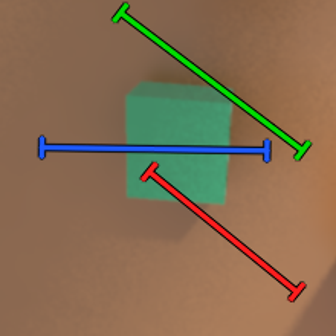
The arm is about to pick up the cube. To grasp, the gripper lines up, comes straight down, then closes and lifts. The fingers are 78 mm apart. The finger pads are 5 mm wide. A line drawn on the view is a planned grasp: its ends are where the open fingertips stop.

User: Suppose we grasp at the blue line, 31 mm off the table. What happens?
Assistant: It's held firmly, and lifts cleanly.
